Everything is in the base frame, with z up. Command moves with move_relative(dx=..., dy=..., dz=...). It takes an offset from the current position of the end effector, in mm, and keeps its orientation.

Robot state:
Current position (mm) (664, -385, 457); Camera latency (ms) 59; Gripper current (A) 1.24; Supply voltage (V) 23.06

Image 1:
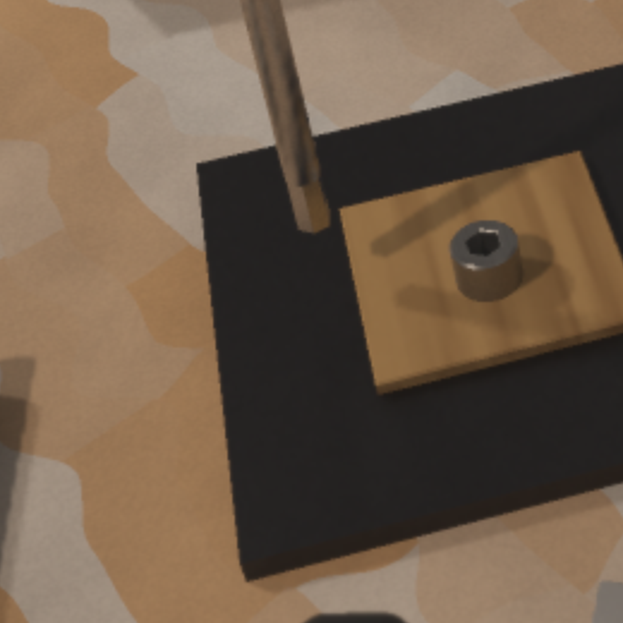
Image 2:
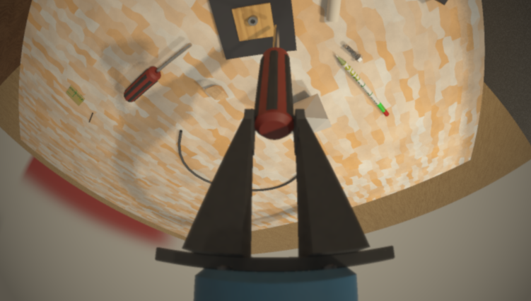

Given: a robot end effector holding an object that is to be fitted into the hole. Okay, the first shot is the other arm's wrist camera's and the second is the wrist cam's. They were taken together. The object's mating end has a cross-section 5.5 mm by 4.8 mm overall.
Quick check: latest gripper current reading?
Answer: 1.24 A
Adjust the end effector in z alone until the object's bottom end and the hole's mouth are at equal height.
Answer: move_relative(dx=0, dy=0, dz=-5)
